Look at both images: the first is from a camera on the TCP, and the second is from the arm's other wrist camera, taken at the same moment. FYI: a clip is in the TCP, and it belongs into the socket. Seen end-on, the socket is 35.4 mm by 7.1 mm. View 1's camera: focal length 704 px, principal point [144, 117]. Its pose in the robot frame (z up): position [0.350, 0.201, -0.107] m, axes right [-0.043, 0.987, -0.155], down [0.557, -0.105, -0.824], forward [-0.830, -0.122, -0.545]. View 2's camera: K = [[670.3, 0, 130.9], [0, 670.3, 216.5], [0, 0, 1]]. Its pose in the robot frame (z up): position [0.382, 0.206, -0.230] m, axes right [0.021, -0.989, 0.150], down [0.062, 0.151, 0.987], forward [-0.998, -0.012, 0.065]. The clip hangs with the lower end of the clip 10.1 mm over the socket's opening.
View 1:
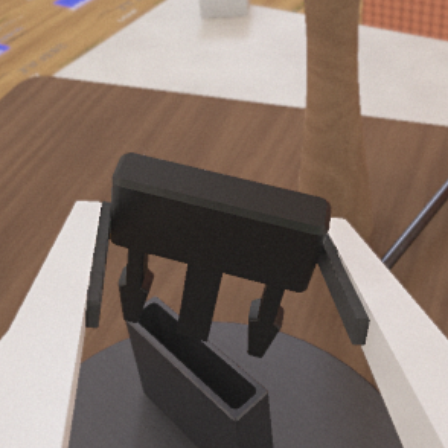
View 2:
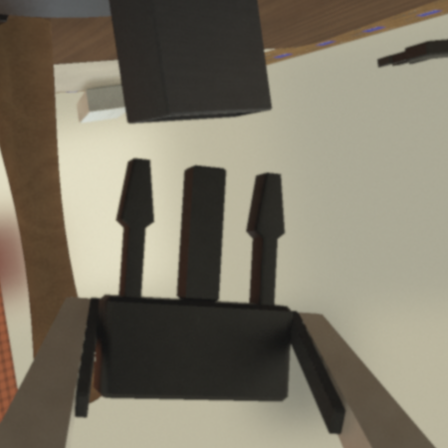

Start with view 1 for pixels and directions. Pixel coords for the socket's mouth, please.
[191, 351]
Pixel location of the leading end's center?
[194, 327]
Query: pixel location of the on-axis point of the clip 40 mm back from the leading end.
[218, 205]
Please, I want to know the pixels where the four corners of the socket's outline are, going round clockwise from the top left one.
[131, 317], [154, 300], [259, 390], [235, 412]
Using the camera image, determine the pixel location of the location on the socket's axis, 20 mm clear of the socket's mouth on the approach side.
[179, 290]
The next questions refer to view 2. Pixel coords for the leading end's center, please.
[205, 167]
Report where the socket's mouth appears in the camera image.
[206, 116]
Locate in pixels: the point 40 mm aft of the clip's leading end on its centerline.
[193, 371]
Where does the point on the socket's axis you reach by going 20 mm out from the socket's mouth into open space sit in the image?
[220, 215]
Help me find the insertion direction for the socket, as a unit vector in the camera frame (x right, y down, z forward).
[-0.15, -0.99, -0.06]
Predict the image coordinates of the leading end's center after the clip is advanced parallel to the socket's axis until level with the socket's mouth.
[197, 117]
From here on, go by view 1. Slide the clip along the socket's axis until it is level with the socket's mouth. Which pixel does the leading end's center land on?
[199, 357]
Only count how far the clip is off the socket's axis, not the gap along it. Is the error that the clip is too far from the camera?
No
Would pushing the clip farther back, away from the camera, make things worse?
No
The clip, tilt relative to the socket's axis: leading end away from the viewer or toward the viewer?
Away
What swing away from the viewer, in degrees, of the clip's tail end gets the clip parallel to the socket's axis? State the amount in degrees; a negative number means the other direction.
9.8
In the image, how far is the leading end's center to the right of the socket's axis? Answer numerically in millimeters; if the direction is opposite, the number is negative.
1.6
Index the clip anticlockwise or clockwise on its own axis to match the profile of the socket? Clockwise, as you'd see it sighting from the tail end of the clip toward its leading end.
Clockwise
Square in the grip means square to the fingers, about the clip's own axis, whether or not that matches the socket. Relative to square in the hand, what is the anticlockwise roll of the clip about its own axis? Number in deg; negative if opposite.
-13.3
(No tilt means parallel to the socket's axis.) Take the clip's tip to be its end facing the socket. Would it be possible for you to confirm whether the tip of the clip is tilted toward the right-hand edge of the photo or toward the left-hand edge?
It is tilted toward the left-hand edge.
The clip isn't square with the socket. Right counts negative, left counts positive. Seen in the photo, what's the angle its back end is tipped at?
-11.3°
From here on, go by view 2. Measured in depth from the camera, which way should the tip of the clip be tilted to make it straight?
Toward the camera
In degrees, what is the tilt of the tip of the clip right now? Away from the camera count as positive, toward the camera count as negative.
+9.9°
